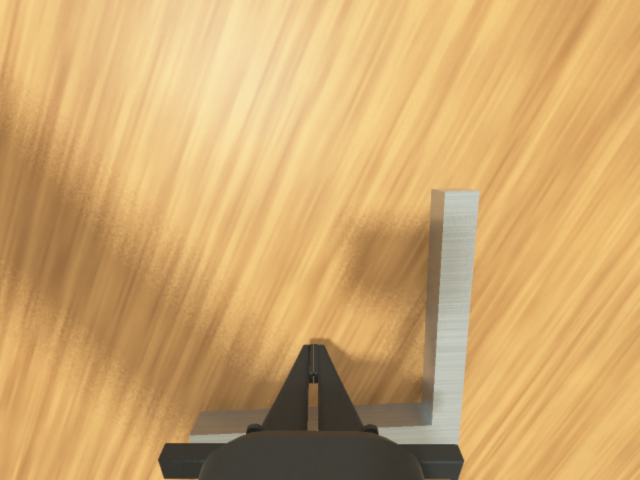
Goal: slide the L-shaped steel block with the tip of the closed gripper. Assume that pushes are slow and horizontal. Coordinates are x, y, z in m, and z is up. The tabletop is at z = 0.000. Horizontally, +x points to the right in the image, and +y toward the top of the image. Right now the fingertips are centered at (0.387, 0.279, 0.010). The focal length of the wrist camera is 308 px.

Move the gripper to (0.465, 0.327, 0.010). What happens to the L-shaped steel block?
It slides, and turns clockwise by about 15° (seen from above).
